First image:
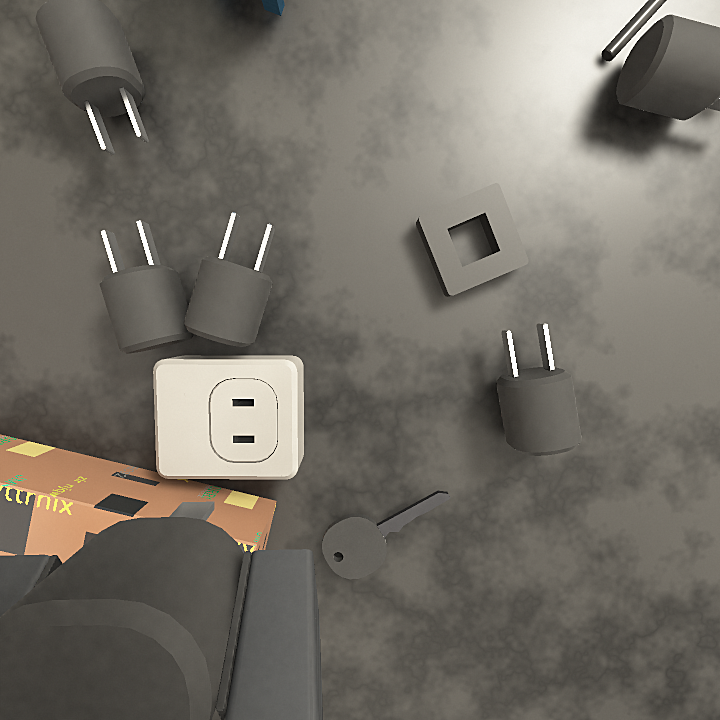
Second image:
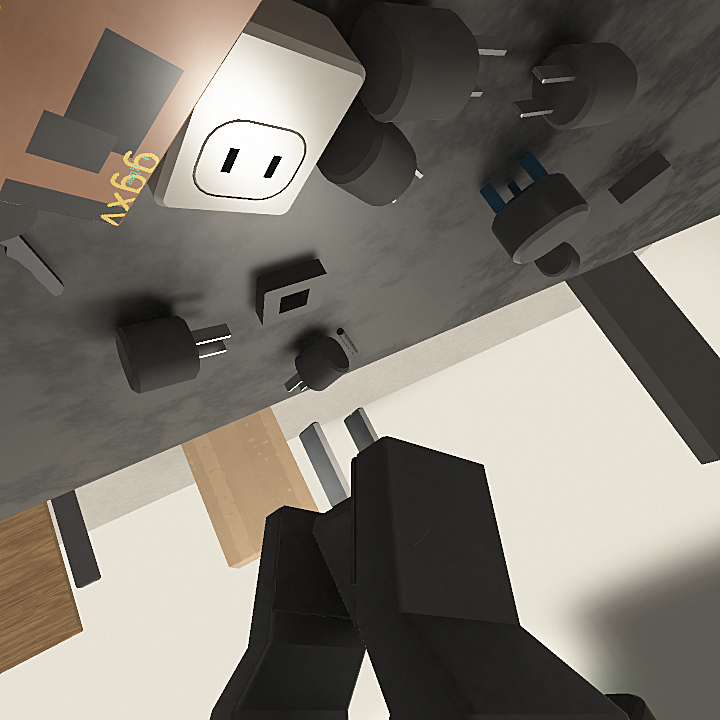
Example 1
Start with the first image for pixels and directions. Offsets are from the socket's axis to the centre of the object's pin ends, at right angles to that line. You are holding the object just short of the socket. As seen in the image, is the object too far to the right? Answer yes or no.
Yes

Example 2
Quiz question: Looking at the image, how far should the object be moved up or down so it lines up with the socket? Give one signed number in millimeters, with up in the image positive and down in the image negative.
+8.3 mm

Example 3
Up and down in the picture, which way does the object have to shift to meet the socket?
Up

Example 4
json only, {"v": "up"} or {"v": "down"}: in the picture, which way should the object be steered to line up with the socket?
{"v": "up"}
